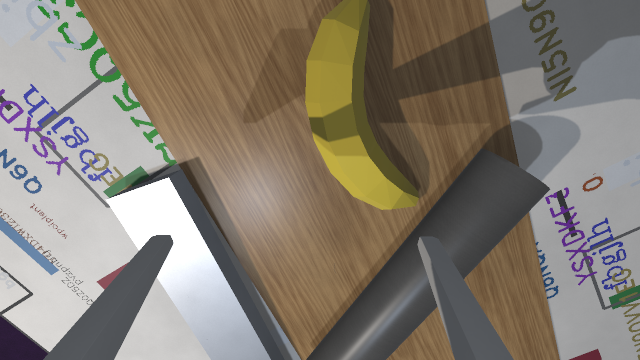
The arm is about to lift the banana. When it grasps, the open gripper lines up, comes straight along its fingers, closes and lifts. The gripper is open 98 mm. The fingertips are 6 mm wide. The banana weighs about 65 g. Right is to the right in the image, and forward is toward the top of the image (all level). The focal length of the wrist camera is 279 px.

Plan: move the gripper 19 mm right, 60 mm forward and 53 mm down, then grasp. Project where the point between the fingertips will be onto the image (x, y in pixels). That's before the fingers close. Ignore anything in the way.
[339, 79]

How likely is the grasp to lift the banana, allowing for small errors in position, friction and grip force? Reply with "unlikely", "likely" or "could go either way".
could go either way
